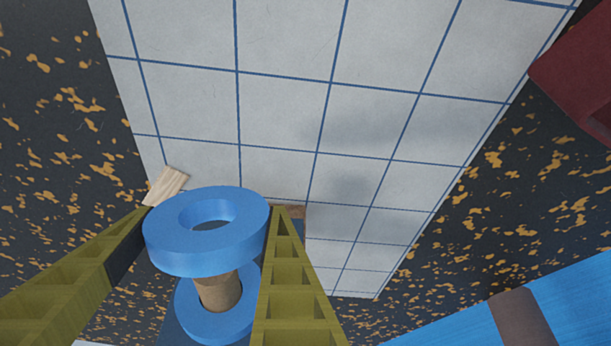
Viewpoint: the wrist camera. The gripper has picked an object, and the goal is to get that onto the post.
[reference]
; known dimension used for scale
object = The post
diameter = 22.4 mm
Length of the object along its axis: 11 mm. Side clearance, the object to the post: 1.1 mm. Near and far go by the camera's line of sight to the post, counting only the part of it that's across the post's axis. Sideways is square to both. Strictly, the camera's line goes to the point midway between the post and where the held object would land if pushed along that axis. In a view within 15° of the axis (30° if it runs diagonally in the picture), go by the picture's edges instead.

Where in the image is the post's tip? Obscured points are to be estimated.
[213, 264]
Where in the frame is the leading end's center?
[212, 235]
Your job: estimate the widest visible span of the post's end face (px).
48
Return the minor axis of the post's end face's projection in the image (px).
39
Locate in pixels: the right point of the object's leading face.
[267, 222]
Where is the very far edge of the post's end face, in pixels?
[208, 246]
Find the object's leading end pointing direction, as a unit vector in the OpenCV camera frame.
[0.00, 0.90, 0.44]
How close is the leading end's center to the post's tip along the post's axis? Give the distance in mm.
27.2 mm
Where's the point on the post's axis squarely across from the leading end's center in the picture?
[203, 233]
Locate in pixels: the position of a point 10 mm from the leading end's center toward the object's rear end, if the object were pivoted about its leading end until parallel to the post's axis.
[208, 222]
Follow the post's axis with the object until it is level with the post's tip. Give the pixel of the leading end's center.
[220, 266]
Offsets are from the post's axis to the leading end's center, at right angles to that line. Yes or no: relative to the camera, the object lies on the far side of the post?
No
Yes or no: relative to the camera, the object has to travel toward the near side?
No
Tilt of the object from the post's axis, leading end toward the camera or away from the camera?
toward
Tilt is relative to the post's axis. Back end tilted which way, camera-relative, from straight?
Away from the camera.
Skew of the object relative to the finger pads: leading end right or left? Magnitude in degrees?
0°
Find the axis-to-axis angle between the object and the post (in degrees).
20
